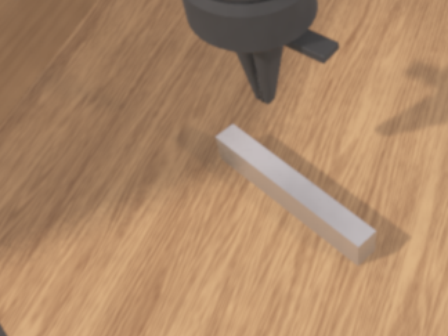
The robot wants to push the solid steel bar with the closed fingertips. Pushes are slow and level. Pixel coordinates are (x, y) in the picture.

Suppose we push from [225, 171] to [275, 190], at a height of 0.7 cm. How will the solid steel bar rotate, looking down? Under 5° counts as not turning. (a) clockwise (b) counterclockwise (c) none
a
